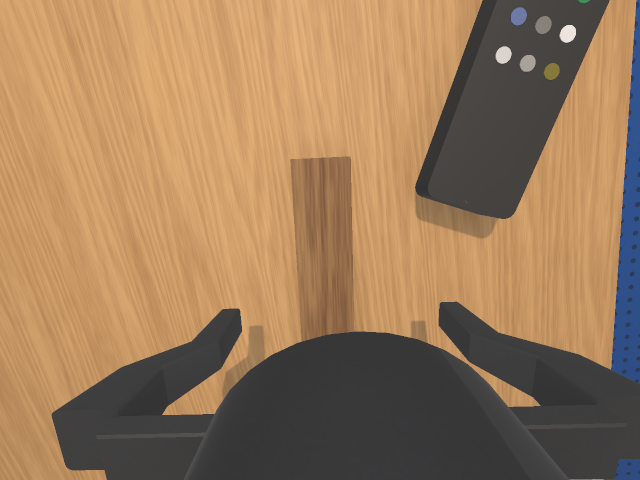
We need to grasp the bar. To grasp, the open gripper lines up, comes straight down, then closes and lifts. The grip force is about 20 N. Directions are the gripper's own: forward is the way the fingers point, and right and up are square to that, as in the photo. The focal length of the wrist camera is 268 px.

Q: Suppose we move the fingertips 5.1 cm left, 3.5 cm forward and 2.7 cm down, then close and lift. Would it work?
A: No

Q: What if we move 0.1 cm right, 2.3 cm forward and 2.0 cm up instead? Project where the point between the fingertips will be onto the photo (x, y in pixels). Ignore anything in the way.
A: (336, 262)

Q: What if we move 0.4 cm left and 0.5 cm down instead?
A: (331, 328)

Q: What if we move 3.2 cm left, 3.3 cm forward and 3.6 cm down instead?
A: (285, 347)

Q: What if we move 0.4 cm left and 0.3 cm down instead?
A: (332, 322)

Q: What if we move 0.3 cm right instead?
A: (346, 317)

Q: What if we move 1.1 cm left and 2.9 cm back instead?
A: (314, 356)

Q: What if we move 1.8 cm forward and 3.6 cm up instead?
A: (335, 234)
